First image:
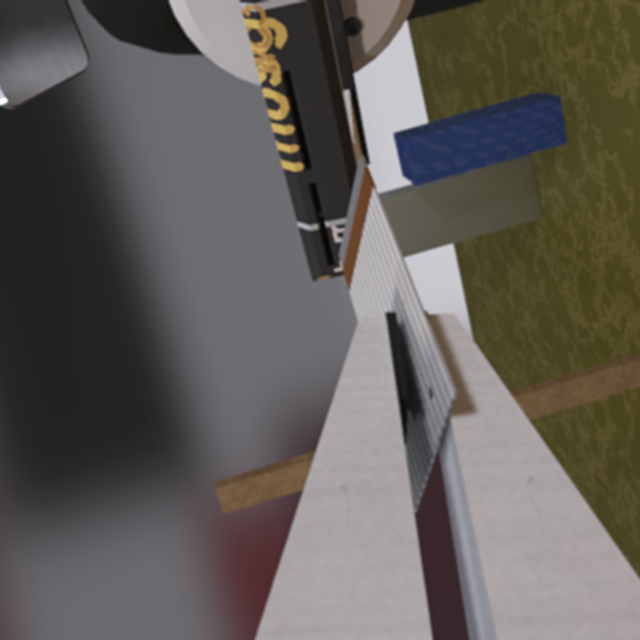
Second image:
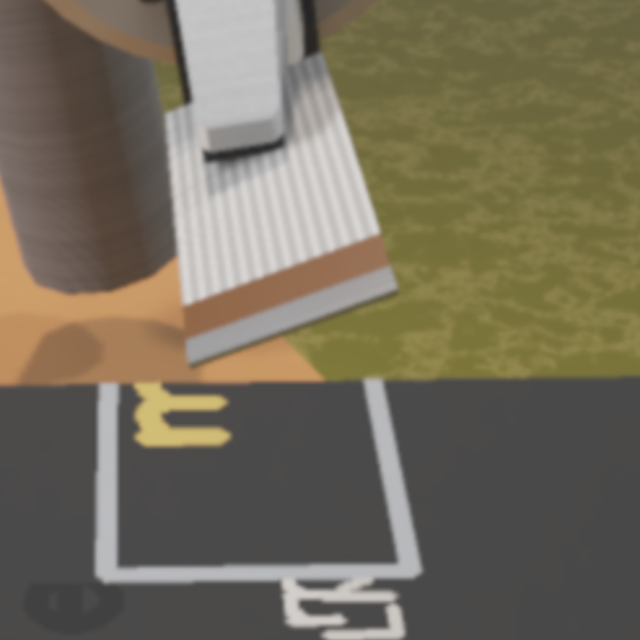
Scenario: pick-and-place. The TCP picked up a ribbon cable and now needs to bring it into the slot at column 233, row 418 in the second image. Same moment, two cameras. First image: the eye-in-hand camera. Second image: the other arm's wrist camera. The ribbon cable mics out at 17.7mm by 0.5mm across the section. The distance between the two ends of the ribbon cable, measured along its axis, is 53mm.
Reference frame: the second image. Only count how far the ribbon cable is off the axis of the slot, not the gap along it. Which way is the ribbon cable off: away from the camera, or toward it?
away

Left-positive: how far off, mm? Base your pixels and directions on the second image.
-5.1 mm

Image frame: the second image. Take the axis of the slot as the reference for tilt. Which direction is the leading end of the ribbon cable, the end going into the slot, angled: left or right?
right

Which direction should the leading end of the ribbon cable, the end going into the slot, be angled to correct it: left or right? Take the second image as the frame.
left

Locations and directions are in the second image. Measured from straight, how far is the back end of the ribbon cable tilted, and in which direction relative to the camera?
4°, away from the camera
